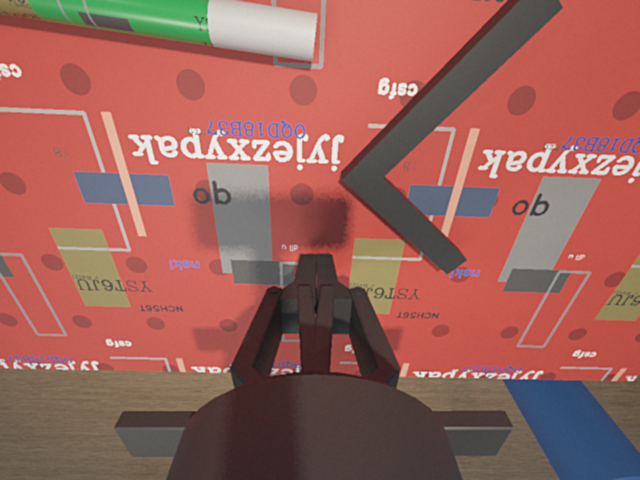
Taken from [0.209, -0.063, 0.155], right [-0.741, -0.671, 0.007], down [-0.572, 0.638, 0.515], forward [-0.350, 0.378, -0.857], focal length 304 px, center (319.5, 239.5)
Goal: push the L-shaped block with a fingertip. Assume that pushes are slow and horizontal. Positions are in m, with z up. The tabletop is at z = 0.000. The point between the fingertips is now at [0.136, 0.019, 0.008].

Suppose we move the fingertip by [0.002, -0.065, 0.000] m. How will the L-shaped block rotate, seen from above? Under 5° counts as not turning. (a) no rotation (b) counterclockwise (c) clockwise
a

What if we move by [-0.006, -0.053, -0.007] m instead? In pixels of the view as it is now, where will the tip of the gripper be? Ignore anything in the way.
[386, 213]

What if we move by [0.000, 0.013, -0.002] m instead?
[302, 280]

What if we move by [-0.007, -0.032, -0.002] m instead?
[362, 241]
